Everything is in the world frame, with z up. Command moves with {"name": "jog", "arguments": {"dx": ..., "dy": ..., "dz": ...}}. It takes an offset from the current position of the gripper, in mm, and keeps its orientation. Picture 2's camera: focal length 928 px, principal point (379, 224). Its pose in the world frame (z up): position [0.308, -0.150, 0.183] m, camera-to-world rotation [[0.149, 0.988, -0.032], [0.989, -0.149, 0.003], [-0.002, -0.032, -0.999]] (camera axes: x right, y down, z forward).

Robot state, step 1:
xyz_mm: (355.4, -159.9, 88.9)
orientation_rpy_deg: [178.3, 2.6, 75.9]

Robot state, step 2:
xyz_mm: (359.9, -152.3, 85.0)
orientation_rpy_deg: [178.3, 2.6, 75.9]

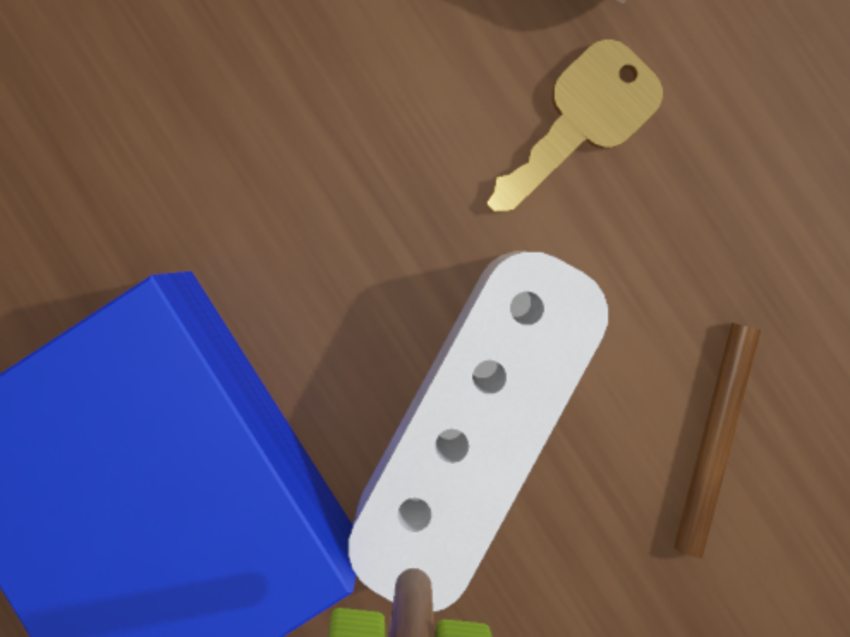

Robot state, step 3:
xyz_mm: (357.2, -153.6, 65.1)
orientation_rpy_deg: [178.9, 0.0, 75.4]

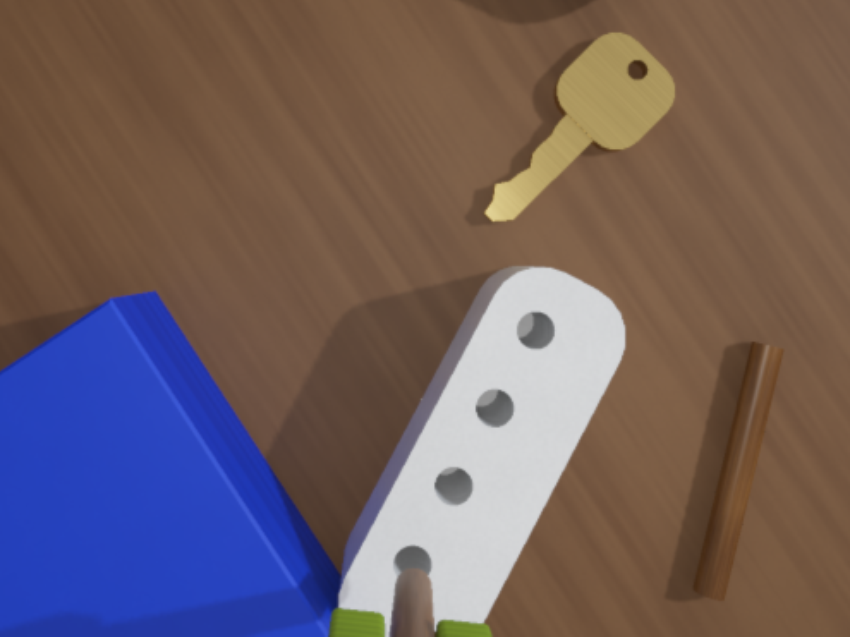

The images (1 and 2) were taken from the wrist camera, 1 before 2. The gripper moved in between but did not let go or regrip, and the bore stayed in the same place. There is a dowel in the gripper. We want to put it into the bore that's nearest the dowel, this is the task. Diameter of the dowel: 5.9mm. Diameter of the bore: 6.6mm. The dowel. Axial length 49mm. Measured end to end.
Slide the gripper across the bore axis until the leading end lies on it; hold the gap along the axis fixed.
{"name": "jog", "arguments": {"dx": 0.1, "dy": 0.2, "dz": 0.0}}
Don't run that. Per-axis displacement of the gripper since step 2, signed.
(-2.7, -1.3, -19.9)
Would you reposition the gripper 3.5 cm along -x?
{"name": "jog", "arguments": {"dx": -35.0, "dy": 0.0, "dz": 0.0}}
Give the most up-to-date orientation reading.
[178.9, 0.0, 75.4]
